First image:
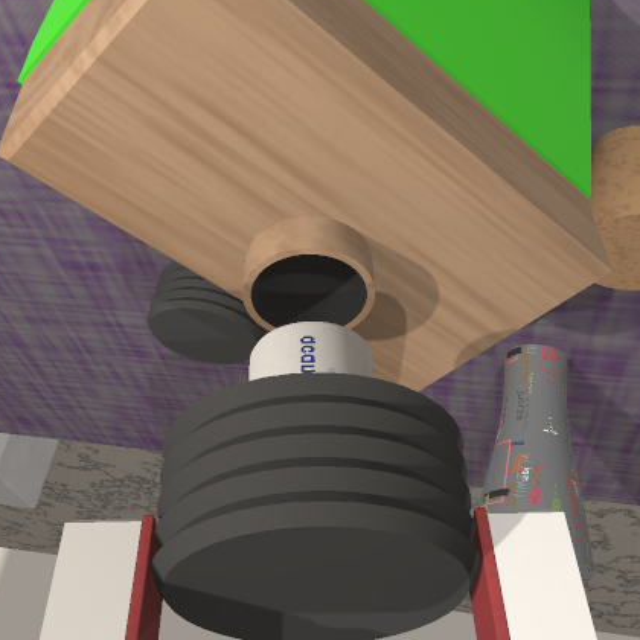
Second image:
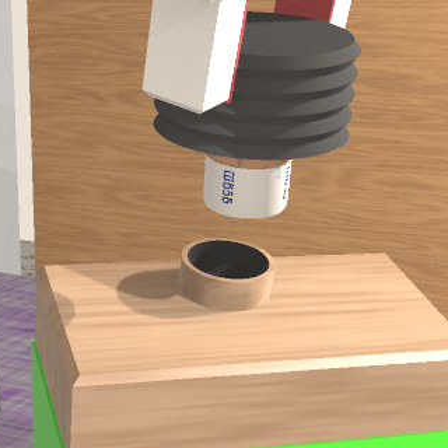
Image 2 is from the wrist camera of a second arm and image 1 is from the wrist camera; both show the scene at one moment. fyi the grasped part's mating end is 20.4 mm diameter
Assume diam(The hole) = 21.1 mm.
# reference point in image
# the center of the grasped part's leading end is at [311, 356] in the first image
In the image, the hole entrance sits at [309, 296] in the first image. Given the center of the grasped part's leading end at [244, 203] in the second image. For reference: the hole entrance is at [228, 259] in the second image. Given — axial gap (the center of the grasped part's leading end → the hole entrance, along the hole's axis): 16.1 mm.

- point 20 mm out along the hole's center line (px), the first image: [310, 384]
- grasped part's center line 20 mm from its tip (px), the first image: [313, 465]
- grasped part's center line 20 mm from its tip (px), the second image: [251, 120]
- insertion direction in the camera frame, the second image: [-0.10, 0.80, 0.59]
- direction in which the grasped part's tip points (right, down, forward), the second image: [-0.04, 0.82, 0.57]
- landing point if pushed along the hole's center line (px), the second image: [236, 262]
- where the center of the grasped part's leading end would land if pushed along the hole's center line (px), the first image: [309, 287]
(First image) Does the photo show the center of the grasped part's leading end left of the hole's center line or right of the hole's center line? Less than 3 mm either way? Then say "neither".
neither
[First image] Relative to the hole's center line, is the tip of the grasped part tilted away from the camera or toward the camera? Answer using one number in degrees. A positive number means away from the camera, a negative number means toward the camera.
-4
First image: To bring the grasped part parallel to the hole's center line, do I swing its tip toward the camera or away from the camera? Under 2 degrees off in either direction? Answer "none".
away
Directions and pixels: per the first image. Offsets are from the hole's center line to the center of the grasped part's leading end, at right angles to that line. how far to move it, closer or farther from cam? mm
farther, 2.3 mm
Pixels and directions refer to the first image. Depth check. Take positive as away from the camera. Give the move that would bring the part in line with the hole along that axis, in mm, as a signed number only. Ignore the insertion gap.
+2.3
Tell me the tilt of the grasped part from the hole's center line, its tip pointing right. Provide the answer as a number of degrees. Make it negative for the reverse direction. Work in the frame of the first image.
0
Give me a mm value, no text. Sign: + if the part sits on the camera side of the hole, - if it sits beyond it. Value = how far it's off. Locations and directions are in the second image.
1.1
